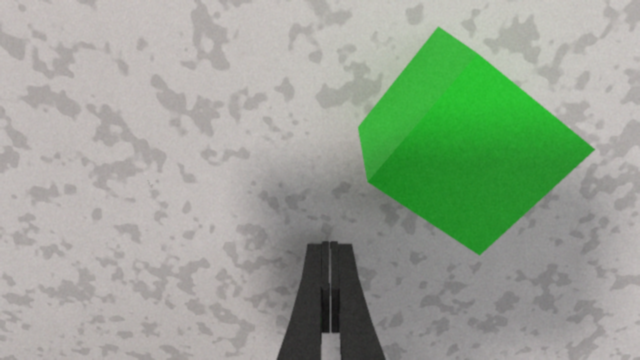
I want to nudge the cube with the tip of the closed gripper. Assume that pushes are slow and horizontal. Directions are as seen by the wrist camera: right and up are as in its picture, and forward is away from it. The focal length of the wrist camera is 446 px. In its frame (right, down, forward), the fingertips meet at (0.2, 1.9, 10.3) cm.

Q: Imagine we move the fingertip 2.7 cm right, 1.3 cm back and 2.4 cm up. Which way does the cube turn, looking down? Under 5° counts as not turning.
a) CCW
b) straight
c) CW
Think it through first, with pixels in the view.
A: The push goes from (329, 262) to (462, 153).
In the view, it goes mostly right.
The center of mass is at (458, 136). Projected to the push's height, it's at (450, 125).
The push's line passes below the center of mass.
Pushing right, below the center of mass, turns it counterclockwise.
Answer: a
